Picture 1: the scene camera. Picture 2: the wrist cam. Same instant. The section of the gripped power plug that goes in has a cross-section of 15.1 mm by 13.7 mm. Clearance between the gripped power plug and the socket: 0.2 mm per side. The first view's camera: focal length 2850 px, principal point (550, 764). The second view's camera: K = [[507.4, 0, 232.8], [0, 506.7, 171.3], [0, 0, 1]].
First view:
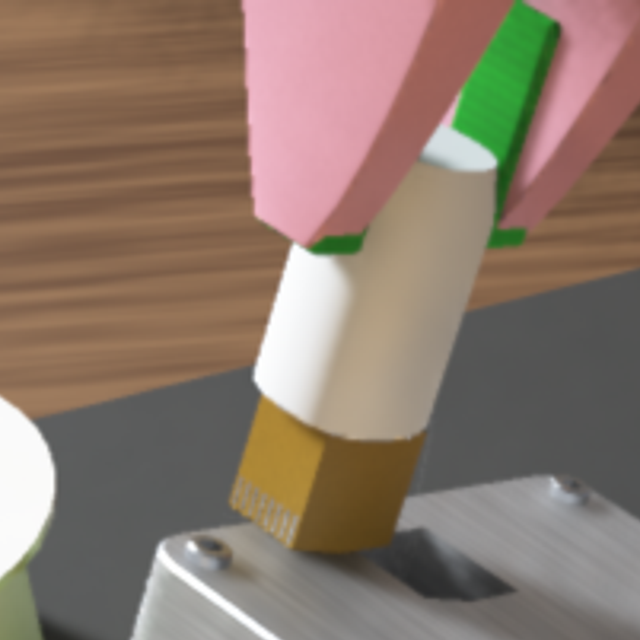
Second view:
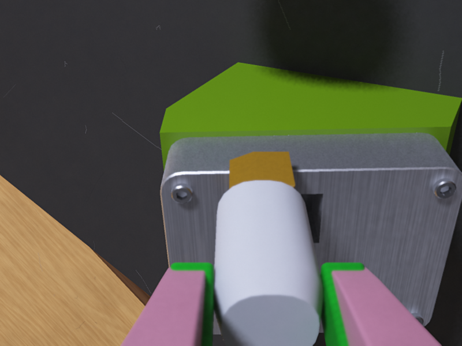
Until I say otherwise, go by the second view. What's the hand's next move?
Shift the gripped power plug 7.2 mm to the right and 13.6 mm further from the camera. Then slide it straight in.
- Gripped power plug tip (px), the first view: (302, 521)
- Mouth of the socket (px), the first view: (431, 566)
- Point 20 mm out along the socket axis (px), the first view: (485, 408)
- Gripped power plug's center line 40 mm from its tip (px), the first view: (406, 192)
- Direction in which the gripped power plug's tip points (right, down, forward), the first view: [-0.31, 0.84, 0.45]
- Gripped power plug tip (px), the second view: (258, 178)
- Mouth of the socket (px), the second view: (293, 219)
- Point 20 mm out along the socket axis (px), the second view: (302, 274)
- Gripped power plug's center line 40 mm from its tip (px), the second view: (268, 301)
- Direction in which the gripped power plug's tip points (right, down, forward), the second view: [0.00, -0.52, 0.85]
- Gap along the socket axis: 0.2 mm
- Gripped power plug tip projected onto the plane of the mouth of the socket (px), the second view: (258, 178)
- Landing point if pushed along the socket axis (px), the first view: (302, 522)
